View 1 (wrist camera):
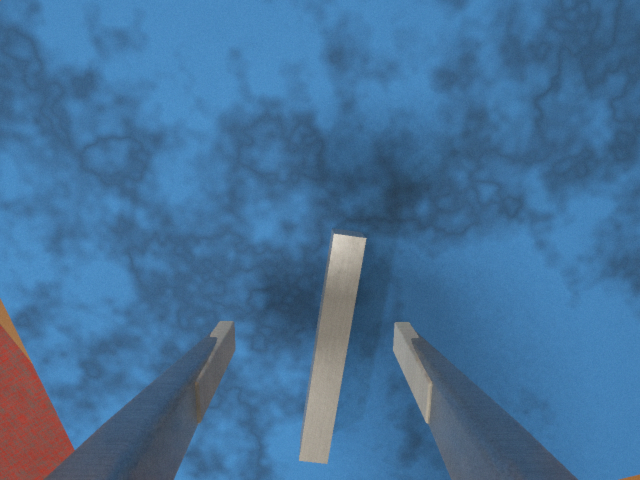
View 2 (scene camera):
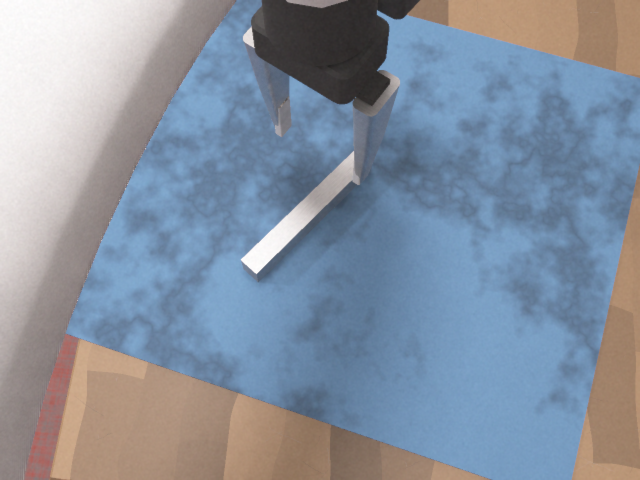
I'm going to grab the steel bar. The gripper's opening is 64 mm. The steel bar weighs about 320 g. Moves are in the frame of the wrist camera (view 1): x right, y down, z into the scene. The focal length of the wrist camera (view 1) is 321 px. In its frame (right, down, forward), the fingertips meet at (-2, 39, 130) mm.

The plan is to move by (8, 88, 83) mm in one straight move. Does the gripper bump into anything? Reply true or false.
true

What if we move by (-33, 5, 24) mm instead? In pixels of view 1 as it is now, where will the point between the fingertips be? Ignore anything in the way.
(246, 330)

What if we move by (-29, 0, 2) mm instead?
(244, 334)
